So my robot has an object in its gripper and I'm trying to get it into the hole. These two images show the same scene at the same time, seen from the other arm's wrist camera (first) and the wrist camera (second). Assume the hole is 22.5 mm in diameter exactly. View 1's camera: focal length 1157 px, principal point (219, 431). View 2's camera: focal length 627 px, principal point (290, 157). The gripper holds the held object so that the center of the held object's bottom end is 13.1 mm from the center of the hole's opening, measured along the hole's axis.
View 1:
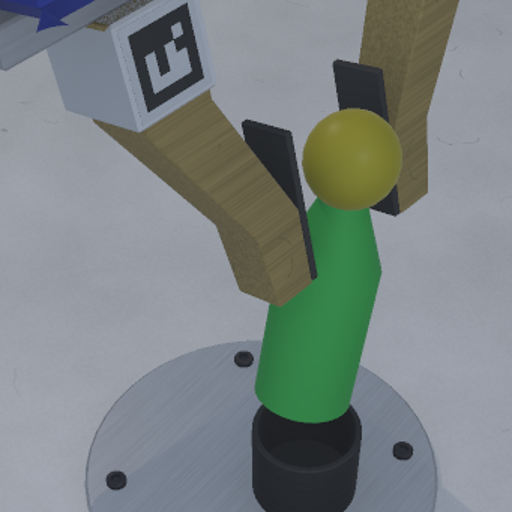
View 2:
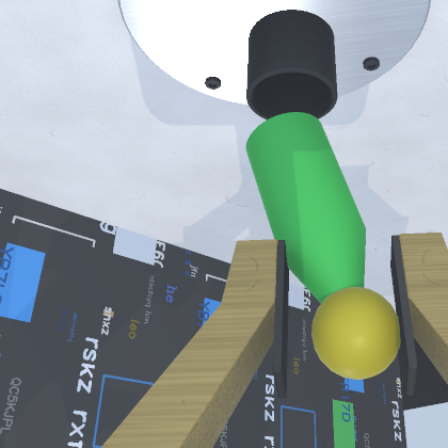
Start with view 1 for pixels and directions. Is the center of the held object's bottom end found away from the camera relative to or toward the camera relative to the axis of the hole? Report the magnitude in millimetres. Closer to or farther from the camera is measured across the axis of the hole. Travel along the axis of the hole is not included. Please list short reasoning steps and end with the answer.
View 1: leading end at (302, 395), hole at (306, 427)
View 2: leading end at (284, 138), hole at (291, 99)
Let g be the gap along the axis, d the offset away from view 1's camera, and s the offset to the right in view 1
s ≈ -1.5 mm
In view 1 it looks 7.0 mm out along the axis: 0.62 g + 0.78 d = 7.0
In view 2 it looks 10.3 mm out along the axis: 0.79 g - 0.42 d + 0.44 s = 10.3
Solving: g = 13.1 mm, d = -1.4 mm
Answer: Toward, 1.4 mm
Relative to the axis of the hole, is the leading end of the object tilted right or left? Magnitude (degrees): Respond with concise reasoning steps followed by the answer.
Leading end at (302, 395)
50 mm back along its center line: (346, 184)
If it were straight, that would be at (310, 219)
The difference has a component of 34.9 px right
At about 5.35 px/mm, that's 34.9 / 5.35 = 6.5 mm
Its rear end leans asin(6.5 / 50) = 7° that way, so its leading end points left
Answer: Left, 7°
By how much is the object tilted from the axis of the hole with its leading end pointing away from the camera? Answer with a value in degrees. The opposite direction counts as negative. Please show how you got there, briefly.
If it were straight, the object would be seen about 40° from end-on
It's seen about 56° from end-on
Its rear end leans 56 - 40 = 16° away from the camera, so its leading end points toward the camera
Answer: -16
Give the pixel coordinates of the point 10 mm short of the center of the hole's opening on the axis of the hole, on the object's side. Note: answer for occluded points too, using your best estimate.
(308, 399)
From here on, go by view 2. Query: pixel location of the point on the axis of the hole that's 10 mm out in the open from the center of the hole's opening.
(292, 129)
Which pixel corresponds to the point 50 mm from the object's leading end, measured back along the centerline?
(348, 310)
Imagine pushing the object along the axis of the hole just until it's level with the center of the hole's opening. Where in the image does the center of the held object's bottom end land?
(284, 99)
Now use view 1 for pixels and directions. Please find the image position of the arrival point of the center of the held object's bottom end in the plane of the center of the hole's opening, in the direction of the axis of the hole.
(300, 432)
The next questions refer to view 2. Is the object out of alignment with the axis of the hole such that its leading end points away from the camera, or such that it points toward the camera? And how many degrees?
Away, 5°
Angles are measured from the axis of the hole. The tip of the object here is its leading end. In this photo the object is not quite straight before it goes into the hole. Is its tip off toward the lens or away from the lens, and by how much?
Away from the lens, 5°
